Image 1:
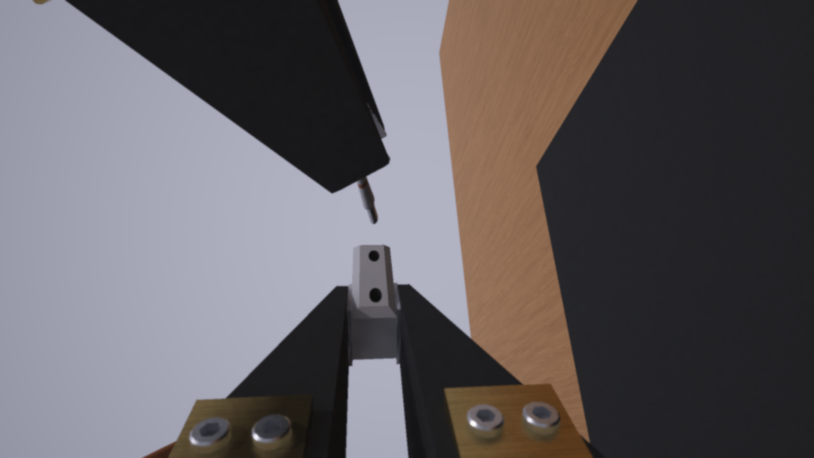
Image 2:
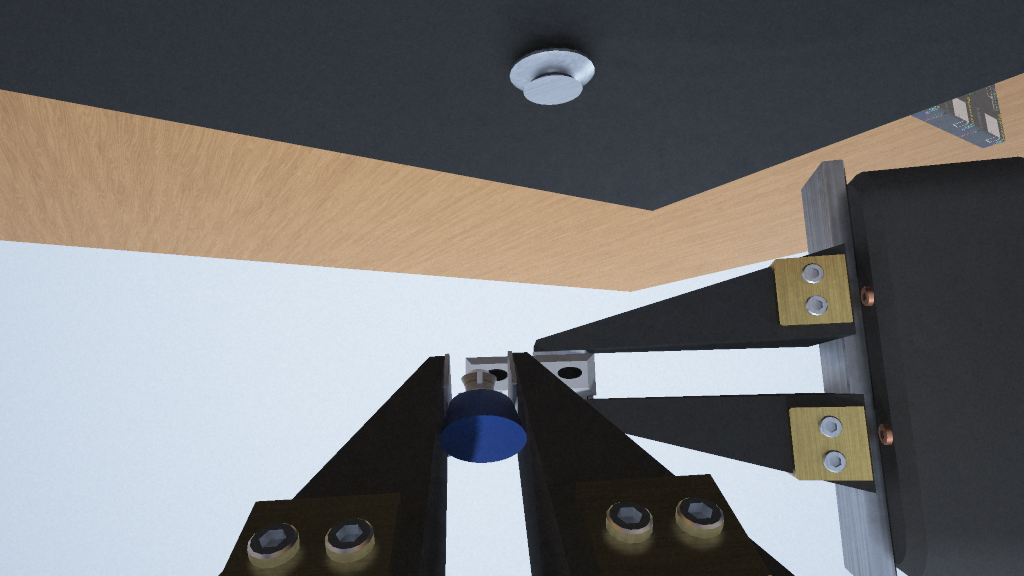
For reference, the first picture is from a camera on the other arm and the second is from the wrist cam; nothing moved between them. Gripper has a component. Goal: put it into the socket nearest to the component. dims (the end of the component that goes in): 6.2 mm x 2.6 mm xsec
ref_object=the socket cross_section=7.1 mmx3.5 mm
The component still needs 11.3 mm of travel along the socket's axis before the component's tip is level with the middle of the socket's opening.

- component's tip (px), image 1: (374, 218)
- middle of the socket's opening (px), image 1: (373, 255)
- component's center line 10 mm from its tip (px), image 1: (365, 192)
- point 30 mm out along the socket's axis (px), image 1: (372, 163)
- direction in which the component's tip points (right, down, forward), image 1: [0.21, 0.77, 0.60]
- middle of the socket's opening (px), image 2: (495, 375)
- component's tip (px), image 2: (478, 373)
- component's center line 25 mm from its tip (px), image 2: (480, 396)
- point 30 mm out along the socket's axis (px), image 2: (478, 371)
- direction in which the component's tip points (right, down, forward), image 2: [-0.07, -0.07, 0.99]
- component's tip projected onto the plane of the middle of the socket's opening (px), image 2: (484, 374)
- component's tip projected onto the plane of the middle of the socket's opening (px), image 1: (374, 250)
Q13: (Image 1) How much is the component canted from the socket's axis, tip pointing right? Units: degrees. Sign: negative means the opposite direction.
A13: 14.0
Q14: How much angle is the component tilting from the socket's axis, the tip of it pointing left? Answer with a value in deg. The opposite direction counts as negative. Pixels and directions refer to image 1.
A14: -14.0
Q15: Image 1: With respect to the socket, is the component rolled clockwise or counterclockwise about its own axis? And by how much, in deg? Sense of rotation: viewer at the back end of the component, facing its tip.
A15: 1.9 deg clockwise
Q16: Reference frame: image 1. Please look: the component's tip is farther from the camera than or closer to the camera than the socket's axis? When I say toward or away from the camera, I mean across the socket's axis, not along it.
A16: farther
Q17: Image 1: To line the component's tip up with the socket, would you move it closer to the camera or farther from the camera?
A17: closer
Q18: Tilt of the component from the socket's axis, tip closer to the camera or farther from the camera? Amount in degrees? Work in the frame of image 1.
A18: 10.5 deg farther
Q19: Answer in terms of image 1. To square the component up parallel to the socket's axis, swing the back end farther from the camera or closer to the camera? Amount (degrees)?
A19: 10.5 deg farther
